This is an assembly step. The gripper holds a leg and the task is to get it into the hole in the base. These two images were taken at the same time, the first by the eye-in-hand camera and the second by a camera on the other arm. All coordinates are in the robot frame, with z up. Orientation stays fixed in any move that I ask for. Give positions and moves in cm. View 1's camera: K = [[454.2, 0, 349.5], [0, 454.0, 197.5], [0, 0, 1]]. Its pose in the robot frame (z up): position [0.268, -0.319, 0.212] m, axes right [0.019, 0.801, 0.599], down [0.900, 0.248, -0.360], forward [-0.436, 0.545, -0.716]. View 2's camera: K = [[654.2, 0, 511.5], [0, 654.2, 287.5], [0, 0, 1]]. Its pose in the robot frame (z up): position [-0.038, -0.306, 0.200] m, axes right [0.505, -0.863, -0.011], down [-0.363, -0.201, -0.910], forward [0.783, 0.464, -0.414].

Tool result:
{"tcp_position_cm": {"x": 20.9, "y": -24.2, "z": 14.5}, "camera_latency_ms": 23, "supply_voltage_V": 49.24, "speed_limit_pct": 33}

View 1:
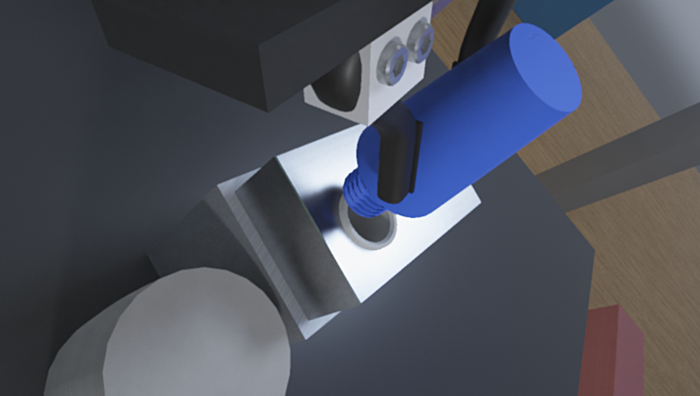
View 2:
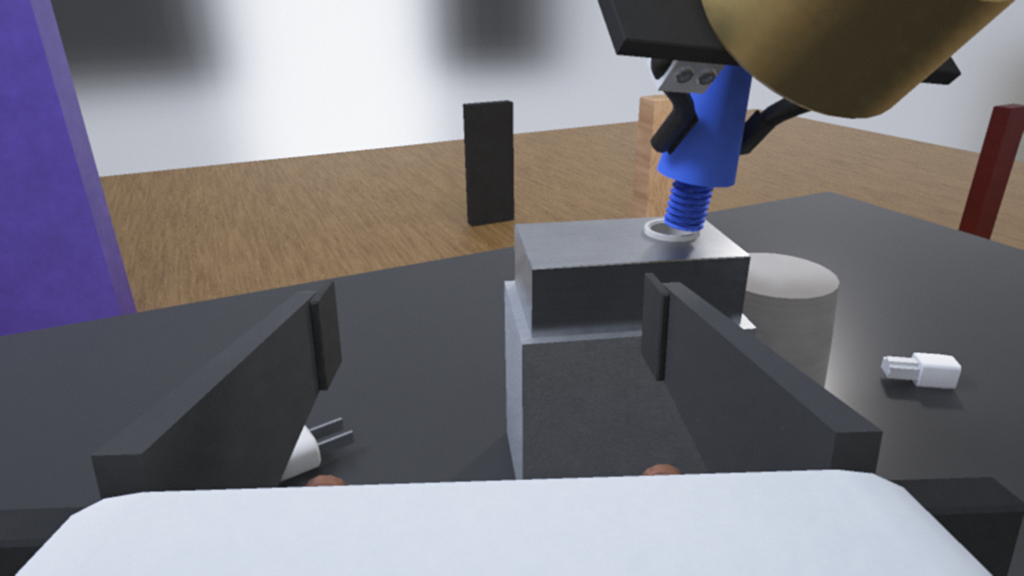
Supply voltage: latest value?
49.24 V
